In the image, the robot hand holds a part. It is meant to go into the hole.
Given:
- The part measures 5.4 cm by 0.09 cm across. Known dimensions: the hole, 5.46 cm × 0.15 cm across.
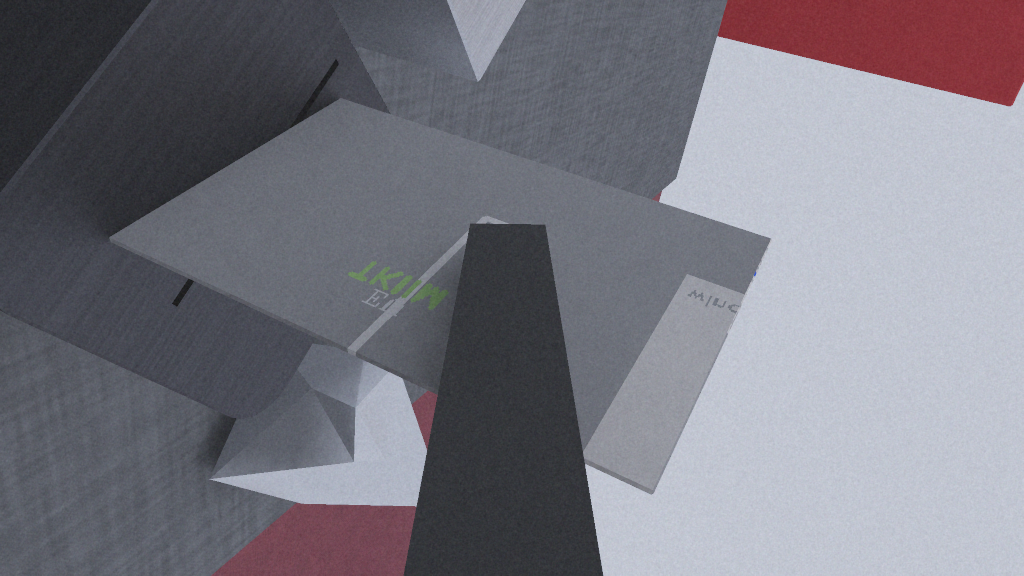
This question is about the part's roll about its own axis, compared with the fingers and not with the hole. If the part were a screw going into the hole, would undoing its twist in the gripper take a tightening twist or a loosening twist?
It would take a loosening twist of 4 degrees.
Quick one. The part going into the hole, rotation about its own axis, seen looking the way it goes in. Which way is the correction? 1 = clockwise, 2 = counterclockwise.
2
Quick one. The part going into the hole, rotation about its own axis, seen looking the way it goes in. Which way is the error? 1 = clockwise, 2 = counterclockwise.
1
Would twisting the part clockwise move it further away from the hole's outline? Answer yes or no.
Yes
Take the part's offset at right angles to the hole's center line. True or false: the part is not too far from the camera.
True
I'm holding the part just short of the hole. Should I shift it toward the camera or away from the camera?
I should shift it away from the camera.
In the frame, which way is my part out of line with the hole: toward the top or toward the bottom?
top
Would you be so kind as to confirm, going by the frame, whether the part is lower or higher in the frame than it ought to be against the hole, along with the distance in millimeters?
Higher, 1.5 mm
